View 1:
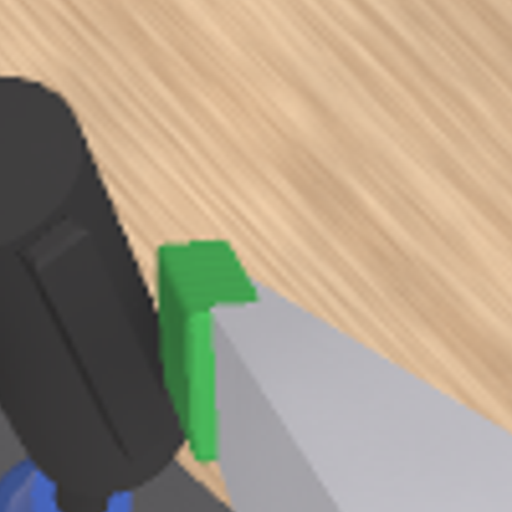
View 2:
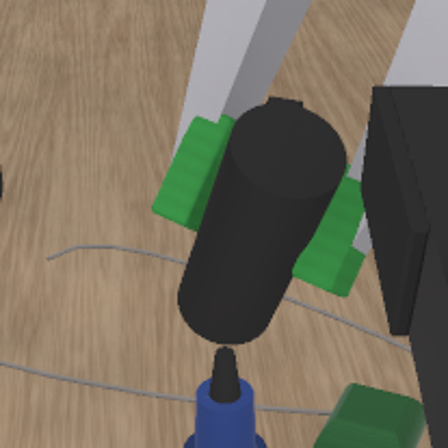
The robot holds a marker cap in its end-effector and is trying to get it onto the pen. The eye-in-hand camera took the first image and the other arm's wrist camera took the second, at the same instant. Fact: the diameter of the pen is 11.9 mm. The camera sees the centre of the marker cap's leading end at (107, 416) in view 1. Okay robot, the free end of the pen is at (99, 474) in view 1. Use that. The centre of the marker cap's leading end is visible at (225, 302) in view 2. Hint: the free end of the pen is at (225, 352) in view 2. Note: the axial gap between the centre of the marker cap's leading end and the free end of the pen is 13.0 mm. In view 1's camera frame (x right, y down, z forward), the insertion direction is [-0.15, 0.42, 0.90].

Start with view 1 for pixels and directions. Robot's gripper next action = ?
Tilt the marker cap's upper end 24 deg right and 12 deg toward the bottom of the picture, pivoting on its leading end. Move the marker cap 1.8 mm right and 2.4 mm toward the bottom of the picture. Then push it straight on.
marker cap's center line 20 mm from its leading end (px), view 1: (53, 309)
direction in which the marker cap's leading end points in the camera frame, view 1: [0.28, 0.59, 0.76]
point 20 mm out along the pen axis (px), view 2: (224, 258)
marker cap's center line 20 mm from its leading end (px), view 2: (251, 239)
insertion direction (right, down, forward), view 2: [0.02, 0.88, 0.47]
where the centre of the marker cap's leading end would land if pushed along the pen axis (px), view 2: (225, 363)
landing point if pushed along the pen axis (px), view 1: (81, 450)
